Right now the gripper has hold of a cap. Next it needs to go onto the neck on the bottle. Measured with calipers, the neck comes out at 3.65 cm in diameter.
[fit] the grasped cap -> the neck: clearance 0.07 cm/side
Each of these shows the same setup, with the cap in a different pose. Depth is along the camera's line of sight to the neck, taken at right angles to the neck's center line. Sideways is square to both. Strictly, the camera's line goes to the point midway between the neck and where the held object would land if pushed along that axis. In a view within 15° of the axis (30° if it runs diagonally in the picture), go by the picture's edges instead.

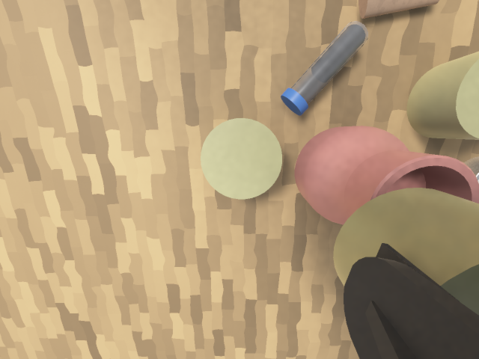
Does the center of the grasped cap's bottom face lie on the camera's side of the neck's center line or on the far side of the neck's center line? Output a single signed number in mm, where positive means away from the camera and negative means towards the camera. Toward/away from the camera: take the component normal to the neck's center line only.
-3.7
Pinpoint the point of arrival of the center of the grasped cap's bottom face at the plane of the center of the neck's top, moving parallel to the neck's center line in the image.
(385, 238)

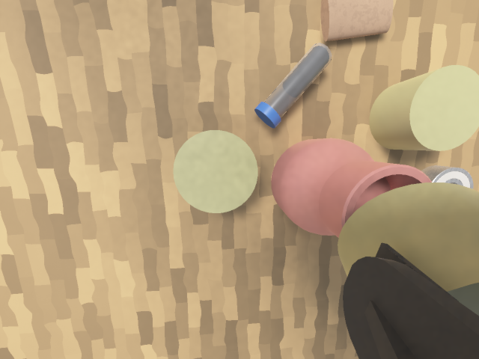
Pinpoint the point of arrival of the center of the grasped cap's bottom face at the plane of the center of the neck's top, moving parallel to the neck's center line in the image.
(387, 230)

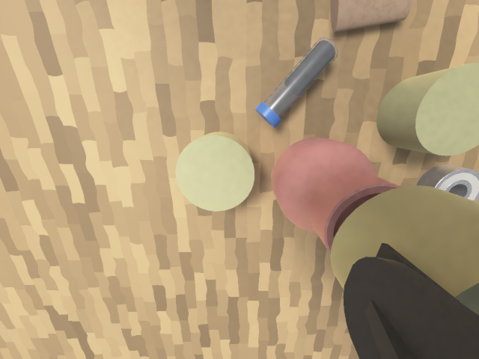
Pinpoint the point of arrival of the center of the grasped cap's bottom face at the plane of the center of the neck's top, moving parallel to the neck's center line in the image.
(373, 228)

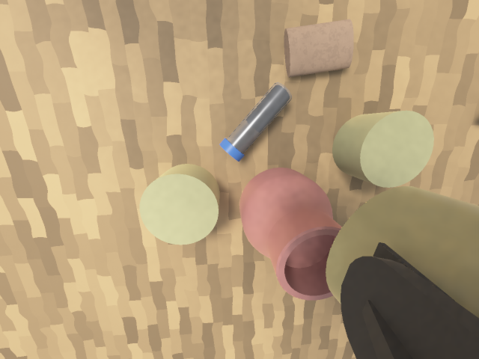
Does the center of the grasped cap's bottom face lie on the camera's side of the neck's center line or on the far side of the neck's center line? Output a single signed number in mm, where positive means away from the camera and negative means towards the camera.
-5.7
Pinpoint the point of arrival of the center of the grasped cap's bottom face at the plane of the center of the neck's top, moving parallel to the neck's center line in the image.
(352, 226)

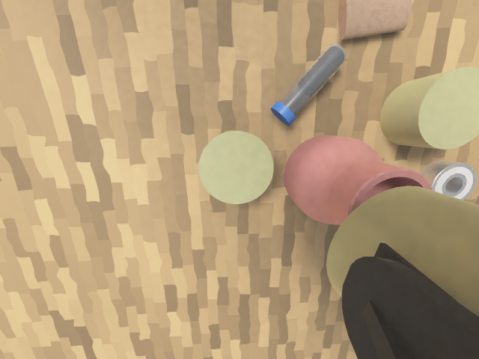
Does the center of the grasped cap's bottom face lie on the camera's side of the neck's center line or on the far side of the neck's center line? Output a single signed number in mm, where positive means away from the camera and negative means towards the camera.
-12.3
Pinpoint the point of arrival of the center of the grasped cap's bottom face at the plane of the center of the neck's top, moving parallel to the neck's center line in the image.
(351, 220)

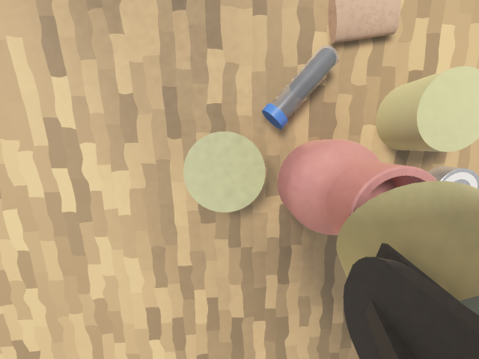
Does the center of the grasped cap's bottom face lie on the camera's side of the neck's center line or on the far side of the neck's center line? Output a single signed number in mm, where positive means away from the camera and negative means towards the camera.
-3.2
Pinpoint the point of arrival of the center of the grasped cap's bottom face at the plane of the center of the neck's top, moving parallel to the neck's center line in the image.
(383, 226)

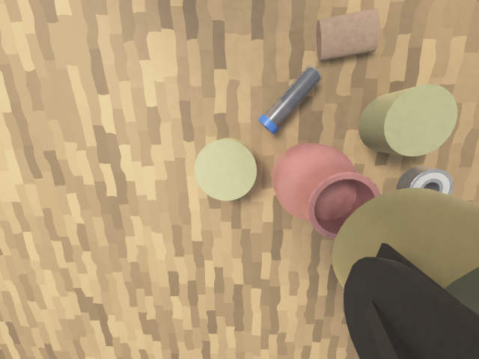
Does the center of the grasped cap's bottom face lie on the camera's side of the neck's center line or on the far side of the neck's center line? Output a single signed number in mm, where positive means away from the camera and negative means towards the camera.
0.0
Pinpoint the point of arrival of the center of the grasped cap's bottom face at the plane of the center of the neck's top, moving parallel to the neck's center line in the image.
(344, 207)

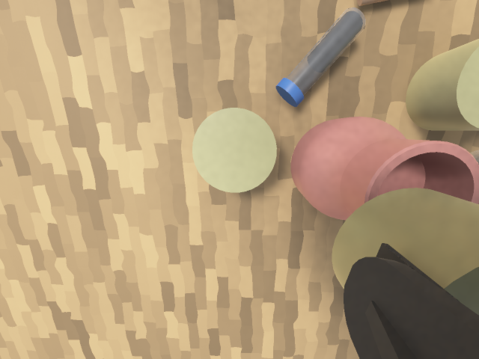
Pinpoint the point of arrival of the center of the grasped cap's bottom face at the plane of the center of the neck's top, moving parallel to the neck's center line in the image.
(388, 242)
